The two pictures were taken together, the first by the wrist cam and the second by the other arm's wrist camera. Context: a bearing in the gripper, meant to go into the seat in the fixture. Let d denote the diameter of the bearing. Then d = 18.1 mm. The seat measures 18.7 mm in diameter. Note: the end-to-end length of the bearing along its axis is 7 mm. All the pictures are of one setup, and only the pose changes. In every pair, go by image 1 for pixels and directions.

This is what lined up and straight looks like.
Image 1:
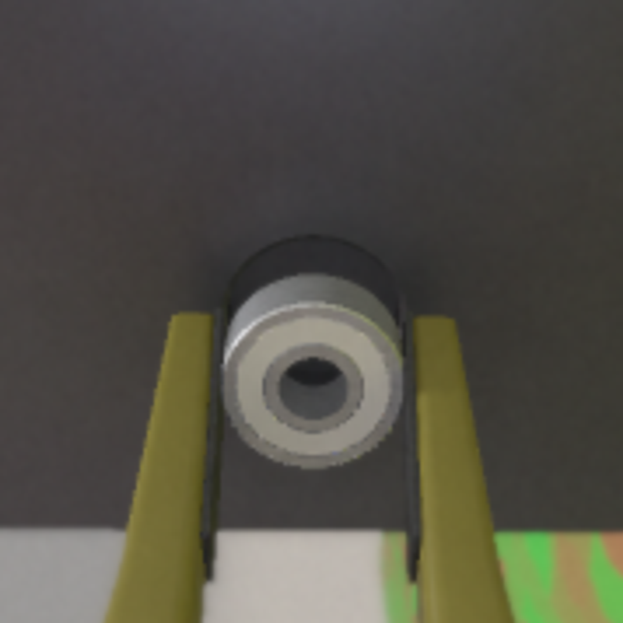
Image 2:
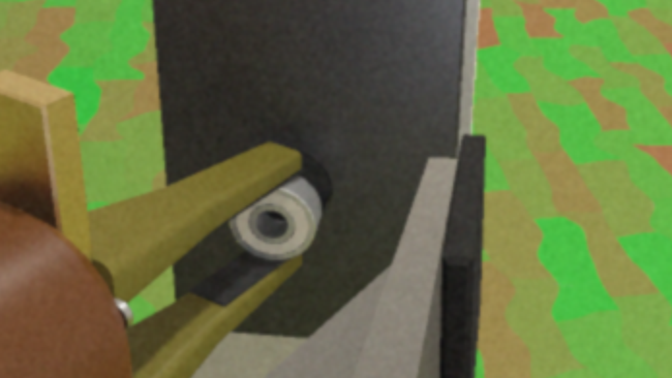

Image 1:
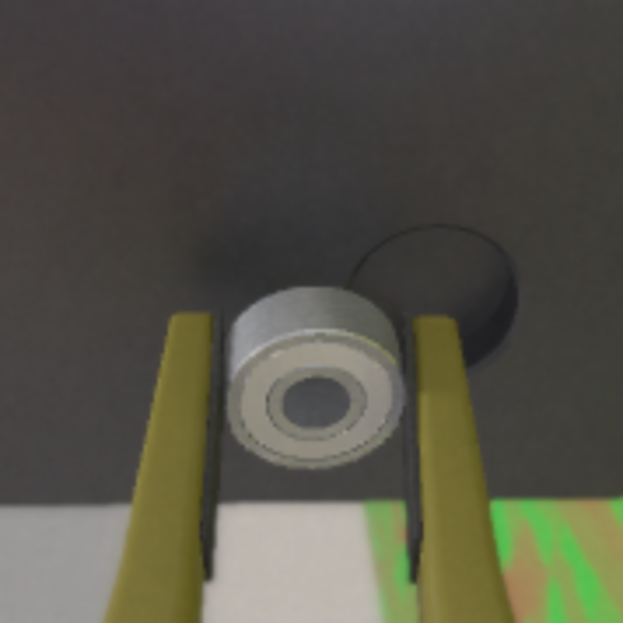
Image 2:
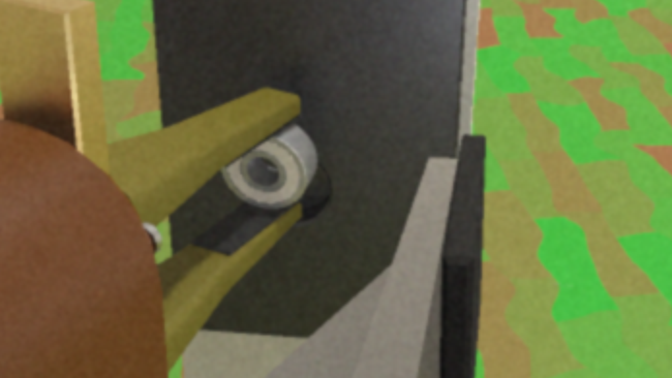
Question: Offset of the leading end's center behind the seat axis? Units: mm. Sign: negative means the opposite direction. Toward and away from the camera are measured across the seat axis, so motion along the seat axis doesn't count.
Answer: -1.8
